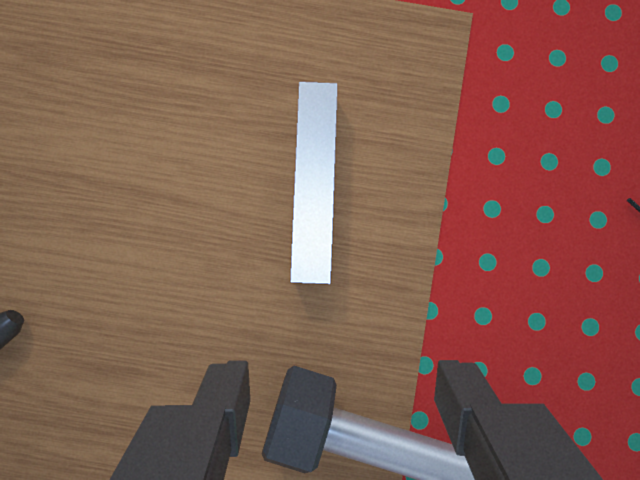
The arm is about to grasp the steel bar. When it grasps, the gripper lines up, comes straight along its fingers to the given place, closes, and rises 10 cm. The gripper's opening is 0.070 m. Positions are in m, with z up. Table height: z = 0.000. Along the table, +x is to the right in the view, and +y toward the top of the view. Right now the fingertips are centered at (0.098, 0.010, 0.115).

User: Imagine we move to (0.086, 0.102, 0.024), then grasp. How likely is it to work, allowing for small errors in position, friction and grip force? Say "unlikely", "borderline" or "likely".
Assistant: borderline
